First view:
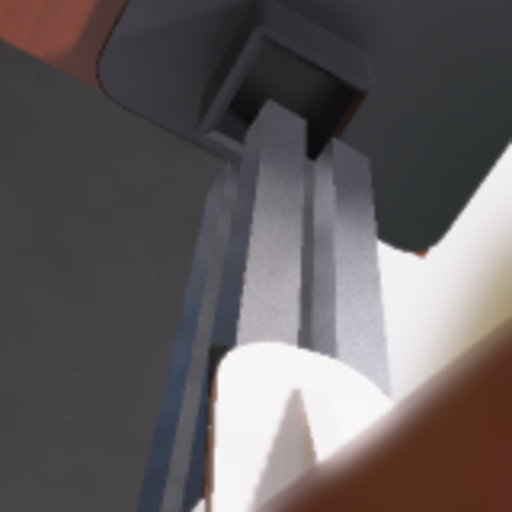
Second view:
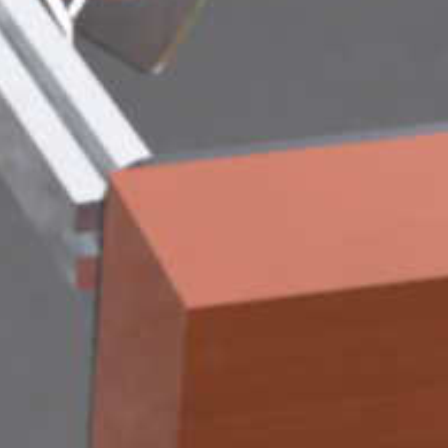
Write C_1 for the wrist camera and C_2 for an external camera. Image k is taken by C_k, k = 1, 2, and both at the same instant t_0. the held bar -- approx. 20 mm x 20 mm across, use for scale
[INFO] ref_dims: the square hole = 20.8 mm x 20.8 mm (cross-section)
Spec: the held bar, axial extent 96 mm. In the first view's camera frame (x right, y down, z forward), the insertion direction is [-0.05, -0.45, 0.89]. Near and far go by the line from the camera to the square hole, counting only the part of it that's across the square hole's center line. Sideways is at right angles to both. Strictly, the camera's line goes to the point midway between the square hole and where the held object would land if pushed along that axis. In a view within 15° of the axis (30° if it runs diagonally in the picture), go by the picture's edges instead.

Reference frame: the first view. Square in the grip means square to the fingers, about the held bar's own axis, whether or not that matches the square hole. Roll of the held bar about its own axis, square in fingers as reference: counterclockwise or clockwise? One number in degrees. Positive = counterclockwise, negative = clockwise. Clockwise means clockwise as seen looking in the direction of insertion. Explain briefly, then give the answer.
Across its tip, its midline runs from (238, 145) to (337, 203)
Square in the fingers, that would run from (233, 155) to (342, 194)
So it's rolled about 11° clockwise
Final answer: -11
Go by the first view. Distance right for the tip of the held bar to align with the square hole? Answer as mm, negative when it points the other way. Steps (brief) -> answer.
Tip at (288, 174), square hole at (285, 114)
Gap along the axis ≈ 30.5 mm
Pushed straight in, it lands at (285, 114)
Its miss has a component of 0.0 px right
Scale that way ≈ 5.07 px/mm
Offset = 0.0 / 5.07 = 0.0 mm
Final answer: 0.0
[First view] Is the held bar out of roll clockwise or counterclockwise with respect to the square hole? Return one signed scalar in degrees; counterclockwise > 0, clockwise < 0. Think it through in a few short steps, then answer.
Across its tip, its midline runs from (238, 145) to (337, 203)
Matched to the square hole, that would run from (237, 147) to (338, 201)
So it's rolled about 2° clockwise
Final answer: -2
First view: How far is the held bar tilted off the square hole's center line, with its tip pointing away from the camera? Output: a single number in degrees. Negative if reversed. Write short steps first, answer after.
If it were straight, the held bar would be seen about 23° from end-on
It's seen about 24° from end-on
Its tail end leans 24 - 23 = 1° farther from the camera, so its tip points closer to the camera
Final answer: -1
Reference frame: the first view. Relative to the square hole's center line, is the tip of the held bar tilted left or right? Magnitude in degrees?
Right, 3°
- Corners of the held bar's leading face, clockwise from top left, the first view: (268, 98), (369, 158), (307, 245), (209, 191)
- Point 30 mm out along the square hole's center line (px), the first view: (288, 173)
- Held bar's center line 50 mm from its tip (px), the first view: (277, 330)
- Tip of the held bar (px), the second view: (124, 238)
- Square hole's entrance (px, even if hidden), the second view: (172, 323)
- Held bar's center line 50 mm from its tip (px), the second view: (44, 122)
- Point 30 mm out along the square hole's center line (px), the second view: (125, 240)
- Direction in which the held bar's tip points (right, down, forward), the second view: [0.30, 0.46, -0.84]
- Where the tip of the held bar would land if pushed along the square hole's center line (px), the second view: (172, 323)
